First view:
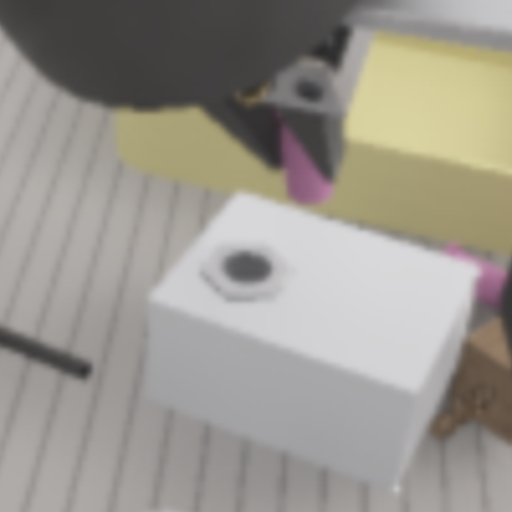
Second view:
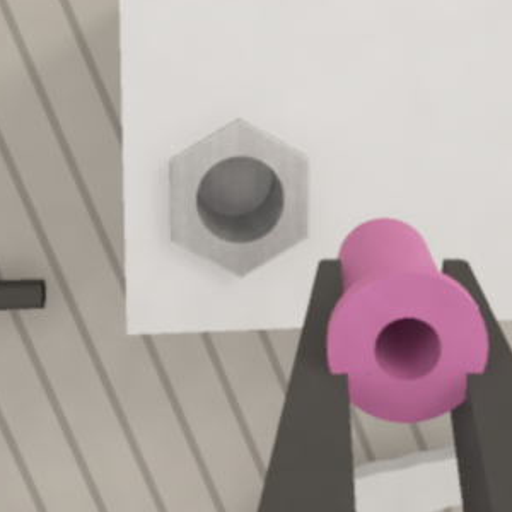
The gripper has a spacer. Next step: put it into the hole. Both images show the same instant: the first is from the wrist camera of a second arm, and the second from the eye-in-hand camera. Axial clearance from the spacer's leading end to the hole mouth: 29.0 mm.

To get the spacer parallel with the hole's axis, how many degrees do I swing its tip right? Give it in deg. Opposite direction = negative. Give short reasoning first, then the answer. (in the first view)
Tip at (309, 189)
10 mm back along its center line: (307, 152)
If it were straight, that would be at (314, 150)
The difference has a component of 6.4 px left
At about 4.76 px/mm, that's 6.4 / 4.76 = 1.3 mm
Its tail end leans asin(1.3 / 10) = 7° that way, so its tip points right
Answer: -7

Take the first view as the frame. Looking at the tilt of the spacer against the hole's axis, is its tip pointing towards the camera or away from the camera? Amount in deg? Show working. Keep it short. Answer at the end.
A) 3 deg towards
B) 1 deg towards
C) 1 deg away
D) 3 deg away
If it were straight, the spacer would be seen about 55° from end-on
It's seen about 52° from end-on
Its tail end leans 55 - 52 = 3° towards the camera, so its tip points away from the camera
Answer: D

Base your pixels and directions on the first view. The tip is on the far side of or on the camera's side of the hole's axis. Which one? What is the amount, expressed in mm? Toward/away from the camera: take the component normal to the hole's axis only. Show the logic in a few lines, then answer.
Tip at (309, 189), hole at (246, 267)
Gap along the axis ≈ 29.0 mm
Pushed straight in, it lands at (298, 293)
Its miss has a component of 21.2 px towards the camera
Scale that way ≈ 2.73 px/mm
Offset = 21.2 / 2.73 = 7.8 mm
Answer: camera's side, 7.8 mm
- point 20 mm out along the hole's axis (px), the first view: (252, 198)
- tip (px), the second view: (383, 262)
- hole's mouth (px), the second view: (240, 199)
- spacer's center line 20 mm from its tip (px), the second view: (403, 335)
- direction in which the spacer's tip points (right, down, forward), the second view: [-0.01, -0.20, 0.98]
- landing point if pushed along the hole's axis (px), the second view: (343, 218)
